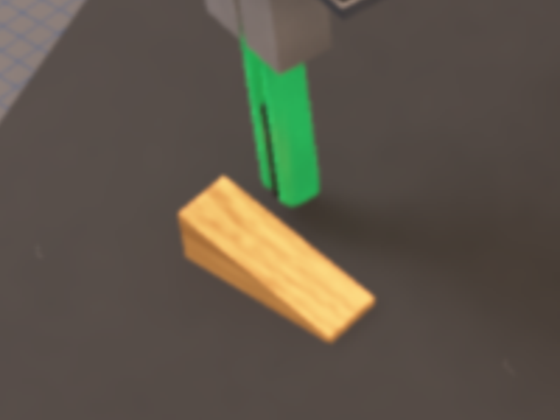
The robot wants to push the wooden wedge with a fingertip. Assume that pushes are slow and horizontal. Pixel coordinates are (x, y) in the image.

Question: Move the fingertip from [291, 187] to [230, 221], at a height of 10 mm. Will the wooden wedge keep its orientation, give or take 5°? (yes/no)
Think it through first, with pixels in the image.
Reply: In the image, it goes mostly left.
The center of mass is at [258, 254]. Projected to the push's height, it's at [257, 247].
The push's line passes above the center of mass.
Pushing left, above the center of mass, turns it counterclockwise.
Answer: no
